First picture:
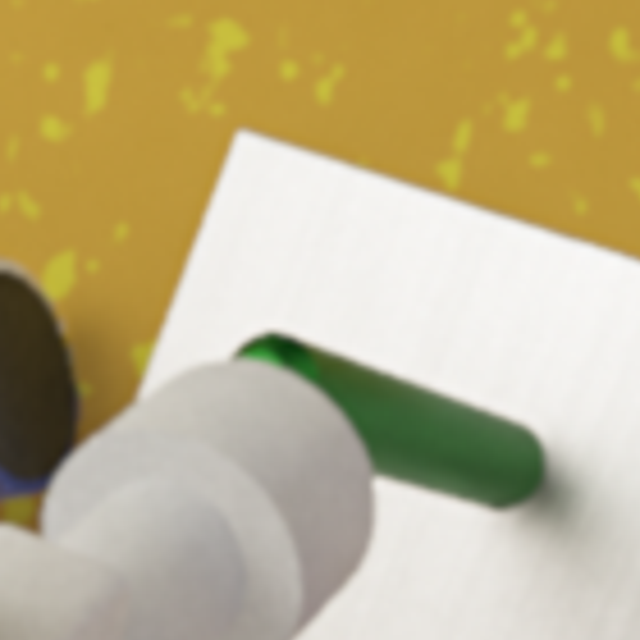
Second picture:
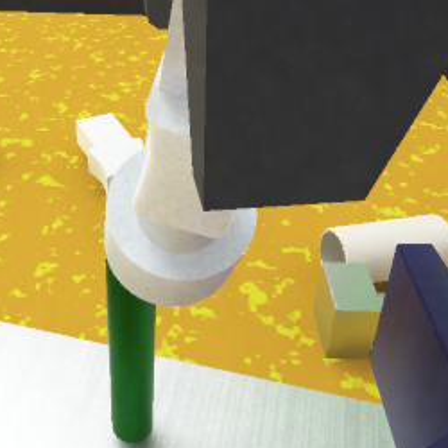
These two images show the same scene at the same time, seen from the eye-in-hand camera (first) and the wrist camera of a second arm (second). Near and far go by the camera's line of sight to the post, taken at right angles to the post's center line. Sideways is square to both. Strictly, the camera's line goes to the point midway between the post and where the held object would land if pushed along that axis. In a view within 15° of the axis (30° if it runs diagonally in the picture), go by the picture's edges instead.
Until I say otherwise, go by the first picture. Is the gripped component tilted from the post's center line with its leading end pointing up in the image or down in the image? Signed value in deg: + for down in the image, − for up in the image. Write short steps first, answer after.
Leading end at (251, 488)
20 mm back along its center line: (126, 604)
If it were straight, that would be at (110, 452)
The difference has a component of 141.5 px down in the image
At about 14.74 px/mm, that's 141.5 / 14.74 = 9.6 mm
Its rear end leans asin(9.6 / 20) = 29° that way, so its leading end points up in the image
Answer: -29
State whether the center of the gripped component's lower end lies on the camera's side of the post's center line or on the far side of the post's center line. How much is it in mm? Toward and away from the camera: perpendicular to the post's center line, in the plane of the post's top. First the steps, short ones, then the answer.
The first picture: leading end at (251, 488), post at (255, 383)
The second picture: leading end at (170, 241), post at (131, 250)
Let g be the gap along the axis, d the offset away from the first picture's camera, and s the offset downward in the first picture
s ≈ 7.7 mm
In the first picture it looks -2.3 mm out along the axis: 0.5 g + 0.86 d - 0.04 s = -2.3
In the second picture it looks 1.3 mm out along the axis: 0.76 g + 0.13 d - 0.64 s = 1.3
Solving: g = 9.5 mm, d = -7.9 mm
Answer: 7.9 mm to the camera's side
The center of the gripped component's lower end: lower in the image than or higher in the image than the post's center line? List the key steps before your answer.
Leading end at (251, 488), post at (255, 383)
Gap along the axis ≈ 9.5 mm
Pushed straight on, it lands at (309, 503)
Its miss has a component of 100.0 px down in the image
Scale that way ≈ 12.94 px/mm
Offset = 100.0 / 12.94 = 7.7 mm
Answer: Lower
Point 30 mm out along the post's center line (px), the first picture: (47, 313)
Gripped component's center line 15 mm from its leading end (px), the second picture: (183, 203)
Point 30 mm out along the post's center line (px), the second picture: (129, 95)
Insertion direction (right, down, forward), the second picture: [-0.01, 0.81, 0.59]
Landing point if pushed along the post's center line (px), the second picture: (169, 286)
